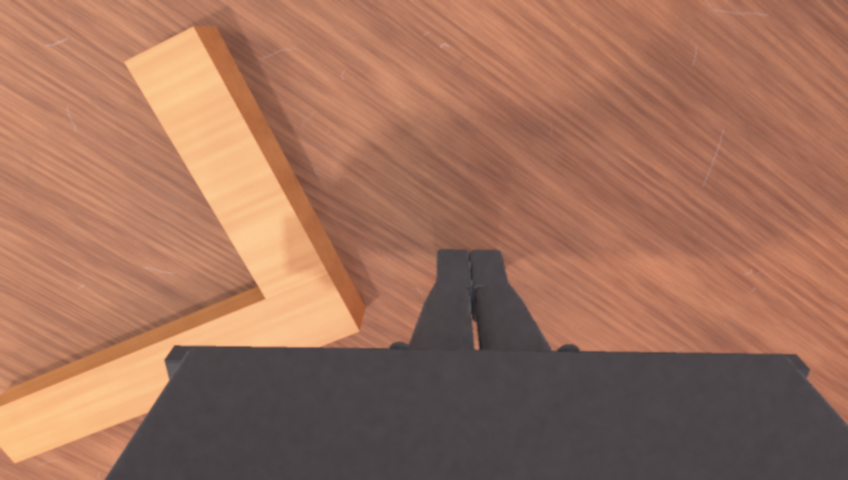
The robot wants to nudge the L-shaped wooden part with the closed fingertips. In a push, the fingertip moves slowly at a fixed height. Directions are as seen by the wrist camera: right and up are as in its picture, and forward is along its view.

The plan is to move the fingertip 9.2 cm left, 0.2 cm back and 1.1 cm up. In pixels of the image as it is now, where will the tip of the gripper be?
(156, 228)

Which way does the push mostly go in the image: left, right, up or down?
left

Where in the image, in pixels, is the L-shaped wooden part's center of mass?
(193, 298)

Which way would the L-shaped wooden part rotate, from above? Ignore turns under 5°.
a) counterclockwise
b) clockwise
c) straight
a

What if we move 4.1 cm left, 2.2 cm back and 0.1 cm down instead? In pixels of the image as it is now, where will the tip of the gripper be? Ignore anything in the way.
(317, 274)

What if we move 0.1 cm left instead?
(463, 266)

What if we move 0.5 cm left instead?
(451, 266)
